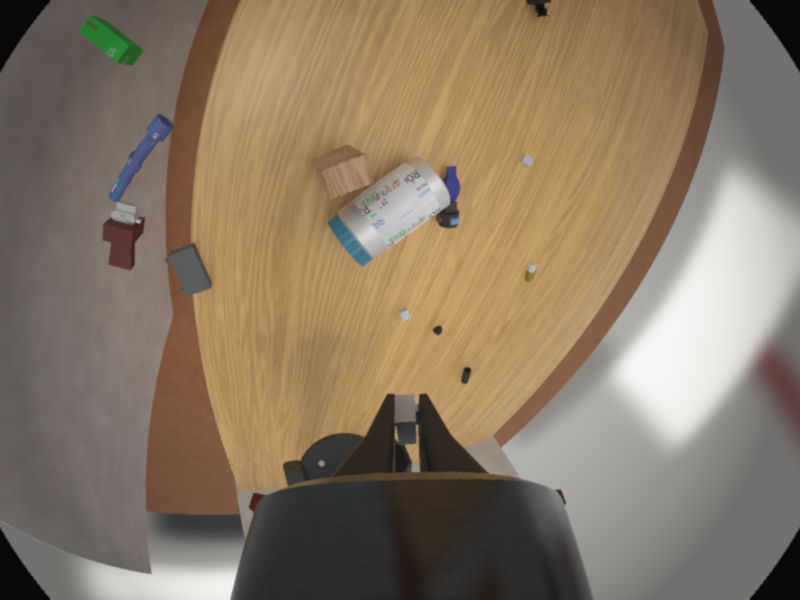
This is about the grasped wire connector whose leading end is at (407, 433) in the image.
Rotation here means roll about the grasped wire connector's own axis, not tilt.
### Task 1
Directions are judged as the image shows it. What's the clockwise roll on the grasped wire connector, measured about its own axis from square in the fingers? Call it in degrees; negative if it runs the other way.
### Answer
0
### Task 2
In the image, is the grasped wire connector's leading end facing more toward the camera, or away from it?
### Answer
Away
